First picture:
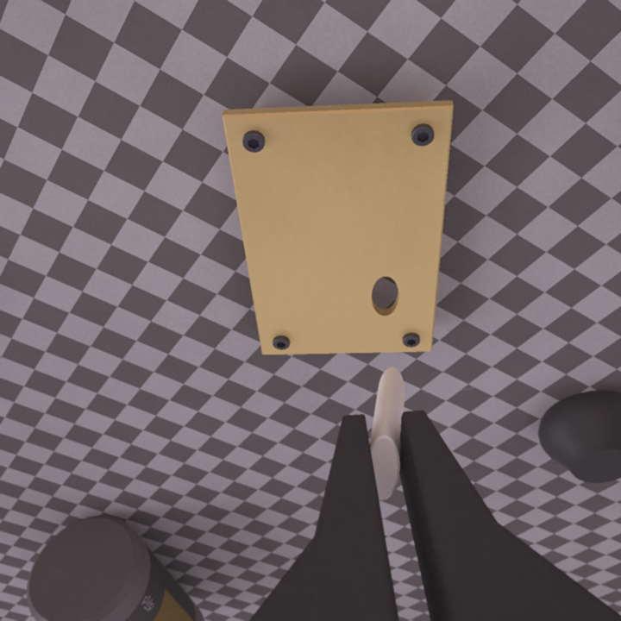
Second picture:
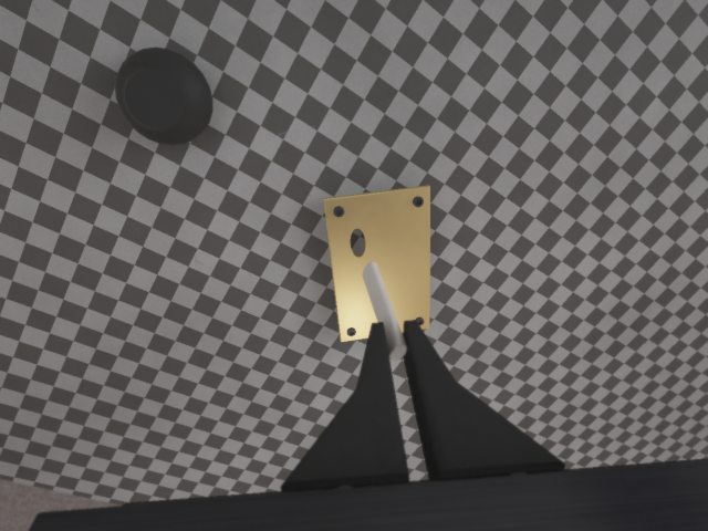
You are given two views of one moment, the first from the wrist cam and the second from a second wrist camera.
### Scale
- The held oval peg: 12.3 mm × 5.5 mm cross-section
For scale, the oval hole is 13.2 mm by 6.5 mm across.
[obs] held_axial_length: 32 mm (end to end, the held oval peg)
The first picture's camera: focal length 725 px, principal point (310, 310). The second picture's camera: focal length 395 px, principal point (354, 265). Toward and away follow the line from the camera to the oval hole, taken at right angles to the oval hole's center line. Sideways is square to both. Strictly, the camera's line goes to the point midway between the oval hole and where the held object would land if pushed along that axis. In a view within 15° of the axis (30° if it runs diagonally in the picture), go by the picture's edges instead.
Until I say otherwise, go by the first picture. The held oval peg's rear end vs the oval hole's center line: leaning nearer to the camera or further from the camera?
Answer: Nearer
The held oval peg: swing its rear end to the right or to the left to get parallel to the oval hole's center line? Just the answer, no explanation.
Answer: Right
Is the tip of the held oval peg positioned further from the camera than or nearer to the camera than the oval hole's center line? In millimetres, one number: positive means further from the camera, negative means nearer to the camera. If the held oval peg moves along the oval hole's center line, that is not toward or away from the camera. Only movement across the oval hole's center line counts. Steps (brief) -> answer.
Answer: The first picture: tip at (391, 393), oval hole at (385, 296)
The second picture: tip at (369, 271), oval hole at (358, 243)
Let g be the gap along the axis, d the offset away from the first picture's camera, and s the offset to the right in the first picture
s ≈ 0.0 mm
In the first picture it looks 20.4 mm out along the axis: 0.7 g + 0.71 d = 20.4
In the second picture it looks 10.8 mm out along the axis: 0.41 g - 0.89 d - 0.2 s = 10.8
Solving: g = 28.3 mm, d = 0.9 mm
So: +0.9
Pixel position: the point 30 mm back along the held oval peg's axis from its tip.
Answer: (383, 463)
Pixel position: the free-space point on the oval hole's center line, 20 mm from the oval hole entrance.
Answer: (389, 361)
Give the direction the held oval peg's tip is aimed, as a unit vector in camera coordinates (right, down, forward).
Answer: [0.15, -0.29, 0.95]
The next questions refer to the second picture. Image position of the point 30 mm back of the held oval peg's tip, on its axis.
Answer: (396, 348)
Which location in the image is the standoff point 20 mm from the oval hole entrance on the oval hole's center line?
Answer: (366, 263)
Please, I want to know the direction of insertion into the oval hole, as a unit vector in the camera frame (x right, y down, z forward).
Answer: [-0.14, -0.43, 0.89]
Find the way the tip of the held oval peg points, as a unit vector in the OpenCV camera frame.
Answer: [-0.26, -0.79, 0.55]
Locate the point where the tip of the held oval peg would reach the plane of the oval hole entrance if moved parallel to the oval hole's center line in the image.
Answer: (357, 241)
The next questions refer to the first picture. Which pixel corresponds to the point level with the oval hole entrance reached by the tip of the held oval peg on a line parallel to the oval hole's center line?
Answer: (385, 298)
